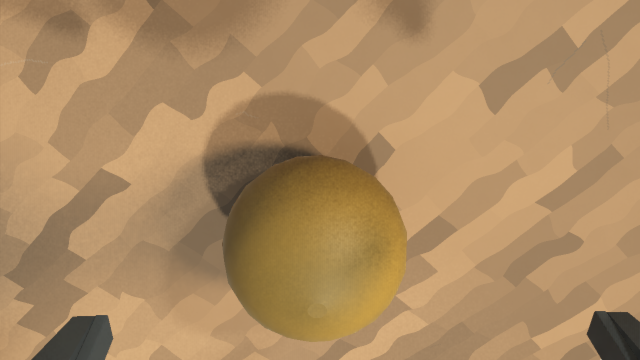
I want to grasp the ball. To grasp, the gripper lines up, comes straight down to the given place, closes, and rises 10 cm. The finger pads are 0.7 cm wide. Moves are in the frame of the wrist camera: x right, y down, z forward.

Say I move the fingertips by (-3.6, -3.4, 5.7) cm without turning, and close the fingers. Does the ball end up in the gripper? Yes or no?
No

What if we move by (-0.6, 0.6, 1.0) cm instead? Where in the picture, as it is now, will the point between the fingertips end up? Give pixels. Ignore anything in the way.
(321, 338)

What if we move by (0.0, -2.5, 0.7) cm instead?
(351, 198)
